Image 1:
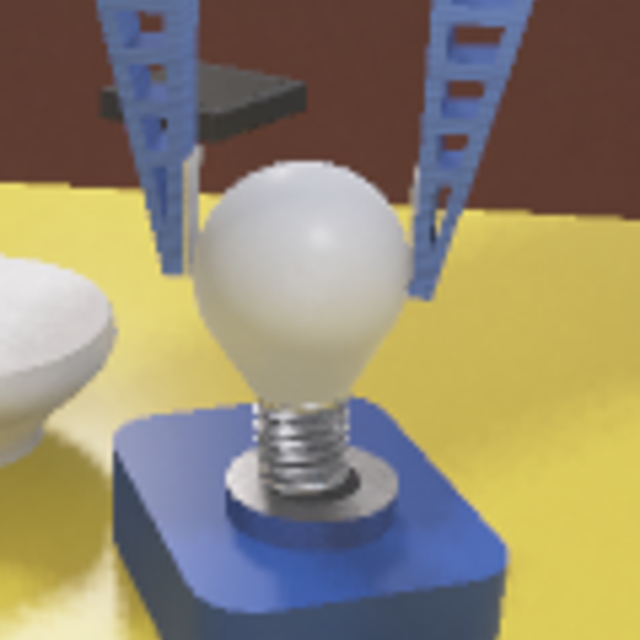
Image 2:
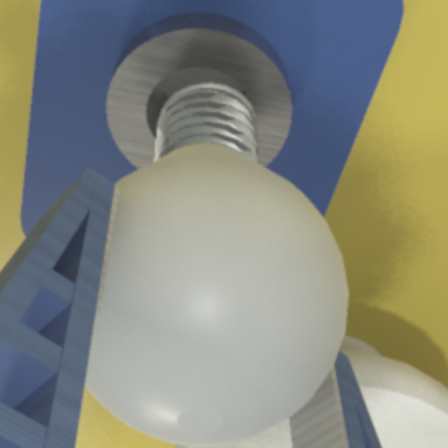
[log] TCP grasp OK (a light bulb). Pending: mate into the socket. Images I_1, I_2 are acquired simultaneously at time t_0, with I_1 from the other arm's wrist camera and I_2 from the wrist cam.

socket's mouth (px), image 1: (311, 479)
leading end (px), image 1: (302, 475)
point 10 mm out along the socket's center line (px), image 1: (314, 431)
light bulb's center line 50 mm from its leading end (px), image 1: (299, 208)
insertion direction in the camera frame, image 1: [0.03, 0.86, 0.50]
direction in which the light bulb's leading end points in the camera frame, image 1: [0.08, 0.90, 0.44]
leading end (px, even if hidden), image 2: (207, 121)
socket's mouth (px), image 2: (198, 115)
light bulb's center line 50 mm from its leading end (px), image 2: (201, 367)
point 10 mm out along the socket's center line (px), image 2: (196, 147)
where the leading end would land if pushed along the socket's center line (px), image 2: (208, 119)
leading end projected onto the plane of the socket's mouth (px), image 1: (302, 479)

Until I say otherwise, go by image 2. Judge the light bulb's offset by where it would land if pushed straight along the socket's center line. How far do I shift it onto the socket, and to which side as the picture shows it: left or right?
1.6 mm to the left

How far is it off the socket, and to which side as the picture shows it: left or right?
1.6 mm to the right

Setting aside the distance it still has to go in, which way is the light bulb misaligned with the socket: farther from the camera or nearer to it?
Farther

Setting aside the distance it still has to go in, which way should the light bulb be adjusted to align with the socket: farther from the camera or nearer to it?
Nearer

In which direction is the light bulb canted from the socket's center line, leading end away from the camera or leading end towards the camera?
towards

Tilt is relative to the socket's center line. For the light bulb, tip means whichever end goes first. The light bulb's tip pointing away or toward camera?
toward

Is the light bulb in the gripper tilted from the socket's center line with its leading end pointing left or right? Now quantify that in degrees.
left, 1°

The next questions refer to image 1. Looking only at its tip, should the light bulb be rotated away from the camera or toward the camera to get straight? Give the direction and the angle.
Away from the camera, 4°

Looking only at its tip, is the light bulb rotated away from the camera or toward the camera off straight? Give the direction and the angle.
Toward the camera, 4°
